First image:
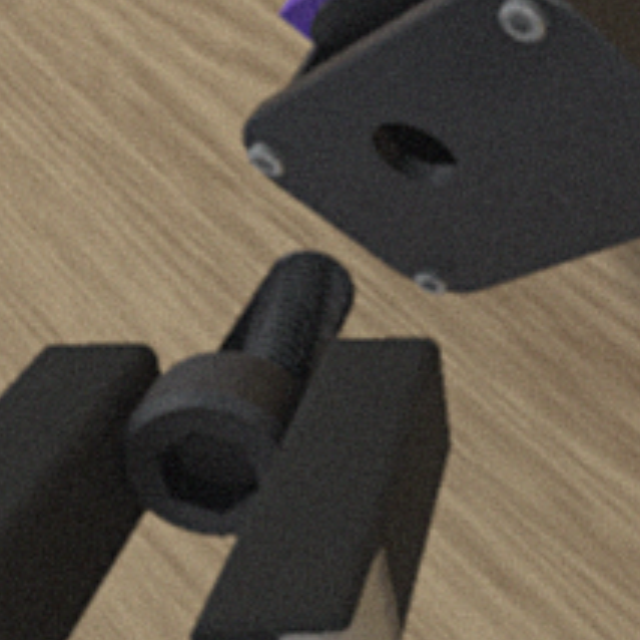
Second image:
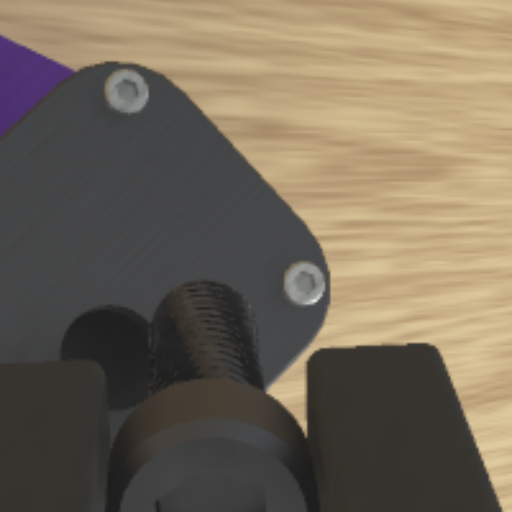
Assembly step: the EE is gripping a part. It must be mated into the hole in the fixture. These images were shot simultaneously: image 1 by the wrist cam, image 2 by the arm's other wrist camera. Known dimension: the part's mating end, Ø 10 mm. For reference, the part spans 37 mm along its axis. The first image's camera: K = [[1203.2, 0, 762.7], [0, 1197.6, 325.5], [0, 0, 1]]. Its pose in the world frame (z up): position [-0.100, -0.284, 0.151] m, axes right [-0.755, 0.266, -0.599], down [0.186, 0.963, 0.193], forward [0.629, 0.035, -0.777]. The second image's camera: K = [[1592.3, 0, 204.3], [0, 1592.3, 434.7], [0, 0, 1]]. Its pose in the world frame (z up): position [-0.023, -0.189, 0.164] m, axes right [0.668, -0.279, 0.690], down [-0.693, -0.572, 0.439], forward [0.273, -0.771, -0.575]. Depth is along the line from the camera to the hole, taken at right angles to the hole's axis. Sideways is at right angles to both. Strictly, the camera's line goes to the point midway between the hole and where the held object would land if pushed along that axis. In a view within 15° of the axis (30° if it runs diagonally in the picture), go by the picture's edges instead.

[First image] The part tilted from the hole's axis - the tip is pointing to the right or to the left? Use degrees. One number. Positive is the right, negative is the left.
0

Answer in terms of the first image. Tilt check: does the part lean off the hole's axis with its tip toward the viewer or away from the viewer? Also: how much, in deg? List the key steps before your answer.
If it were straight, the part would be seen about 64° from end-on
It's seen about 30° from end-on
Its rear end leans 64 - 30 = 34° toward the viewer, so its tip points away from the viewer
Answer: away, 34°

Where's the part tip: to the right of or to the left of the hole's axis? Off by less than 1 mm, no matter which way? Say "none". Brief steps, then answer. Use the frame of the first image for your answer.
Tip at x=312, y=286, hole at x=415, y=154
Gap along the axis ≈ 21.6 mm
Pushed straight in, it lands at x=389, y=147
Its miss has a component of 26.6 px to the left
Scale that way ≈ 8.55 px/mm
Offset = 26.6 / 8.55 = 3.1 mm
Answer: left

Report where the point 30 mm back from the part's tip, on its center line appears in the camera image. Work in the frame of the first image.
x=233, y=428

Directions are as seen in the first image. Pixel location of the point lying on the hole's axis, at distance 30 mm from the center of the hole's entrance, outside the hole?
x=308, y=355

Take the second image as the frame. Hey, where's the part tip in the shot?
x=203, y=327

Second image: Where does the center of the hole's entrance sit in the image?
x=112, y=357

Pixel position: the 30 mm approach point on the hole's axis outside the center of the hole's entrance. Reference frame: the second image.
x=194, y=310

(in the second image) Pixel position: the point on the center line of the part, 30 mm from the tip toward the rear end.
x=210, y=476

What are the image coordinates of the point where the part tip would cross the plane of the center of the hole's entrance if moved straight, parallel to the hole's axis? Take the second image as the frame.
x=143, y=359
